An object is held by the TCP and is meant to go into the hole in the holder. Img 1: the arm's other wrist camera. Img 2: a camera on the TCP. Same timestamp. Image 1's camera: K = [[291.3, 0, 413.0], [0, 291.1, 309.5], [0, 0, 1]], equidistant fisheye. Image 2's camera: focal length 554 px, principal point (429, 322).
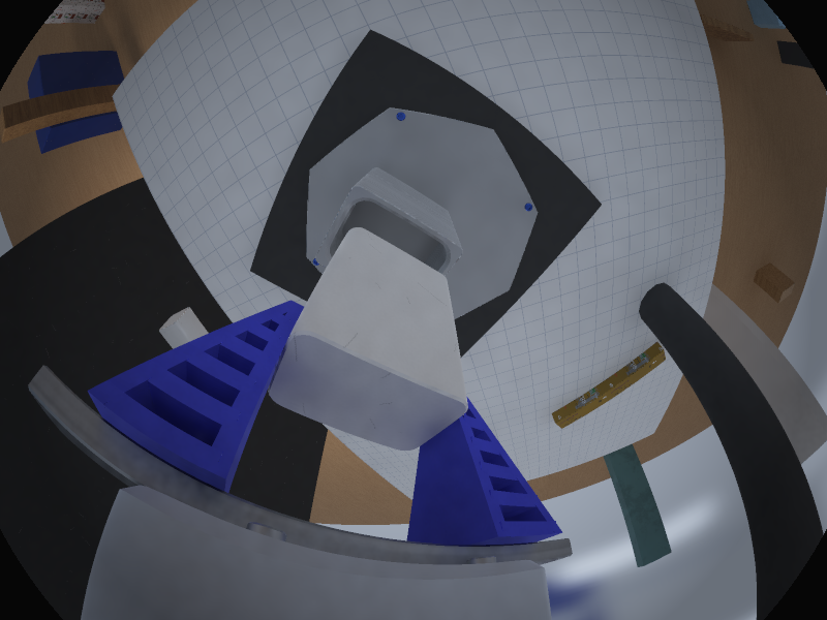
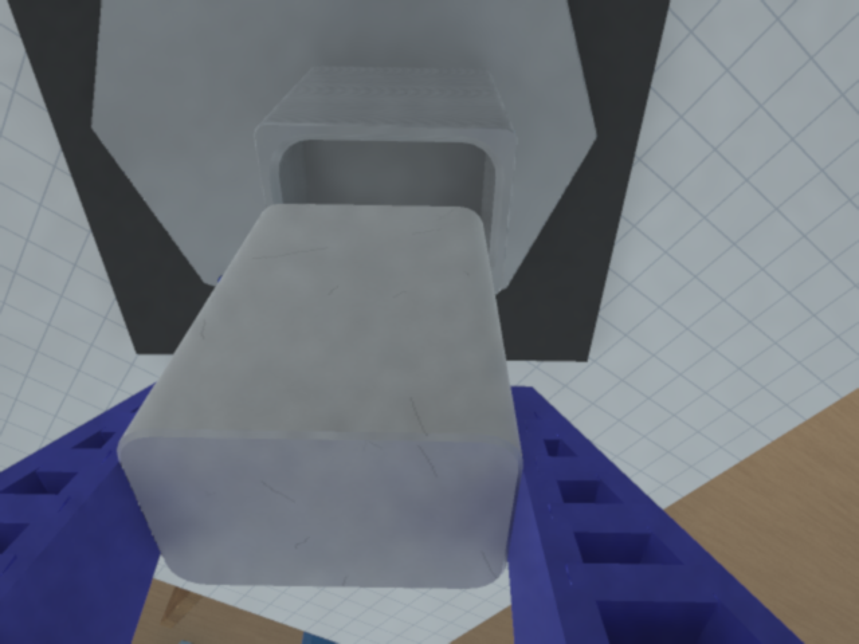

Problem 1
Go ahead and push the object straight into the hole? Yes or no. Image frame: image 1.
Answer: Yes. It's lined up and straight, so guide it straight in.
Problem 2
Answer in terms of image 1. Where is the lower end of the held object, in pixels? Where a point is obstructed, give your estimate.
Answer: (385, 279)
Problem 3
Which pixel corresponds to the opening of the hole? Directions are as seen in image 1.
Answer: (386, 254)
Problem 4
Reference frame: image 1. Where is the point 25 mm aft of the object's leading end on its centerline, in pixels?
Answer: (379, 314)
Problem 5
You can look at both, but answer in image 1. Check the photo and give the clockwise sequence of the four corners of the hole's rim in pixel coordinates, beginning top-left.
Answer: (357, 194), (453, 252), (411, 306), (323, 258)
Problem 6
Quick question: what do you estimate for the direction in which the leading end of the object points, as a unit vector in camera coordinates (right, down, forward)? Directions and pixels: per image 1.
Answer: [0.01, -0.57, 0.82]
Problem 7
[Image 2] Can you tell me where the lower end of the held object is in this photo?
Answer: (373, 270)
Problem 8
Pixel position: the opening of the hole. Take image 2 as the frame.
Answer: (387, 218)
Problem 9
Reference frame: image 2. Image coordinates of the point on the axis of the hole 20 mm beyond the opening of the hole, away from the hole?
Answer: (381, 254)
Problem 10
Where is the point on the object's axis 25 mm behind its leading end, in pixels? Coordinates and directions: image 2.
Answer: (361, 336)
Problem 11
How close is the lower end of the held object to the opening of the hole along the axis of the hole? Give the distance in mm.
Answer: 26 mm
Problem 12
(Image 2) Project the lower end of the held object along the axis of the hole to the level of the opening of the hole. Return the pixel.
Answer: (382, 220)
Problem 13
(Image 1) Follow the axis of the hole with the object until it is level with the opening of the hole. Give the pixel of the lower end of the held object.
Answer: (390, 254)
